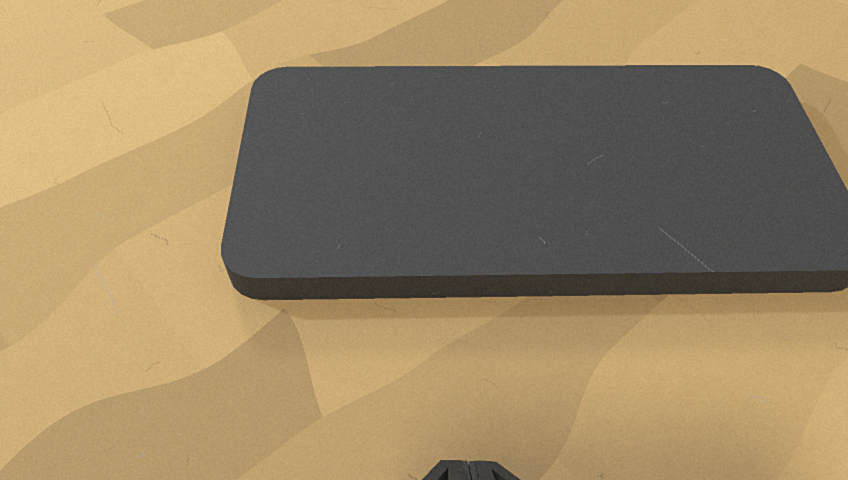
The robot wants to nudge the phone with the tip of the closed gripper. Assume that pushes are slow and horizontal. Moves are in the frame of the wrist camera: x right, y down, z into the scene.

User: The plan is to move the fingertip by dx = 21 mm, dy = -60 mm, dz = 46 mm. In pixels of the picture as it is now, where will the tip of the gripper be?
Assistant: (534, 189)

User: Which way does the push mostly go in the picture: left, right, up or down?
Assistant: up

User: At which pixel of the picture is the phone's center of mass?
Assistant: (534, 168)

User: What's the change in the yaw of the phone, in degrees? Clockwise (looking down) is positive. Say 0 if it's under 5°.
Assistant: 0
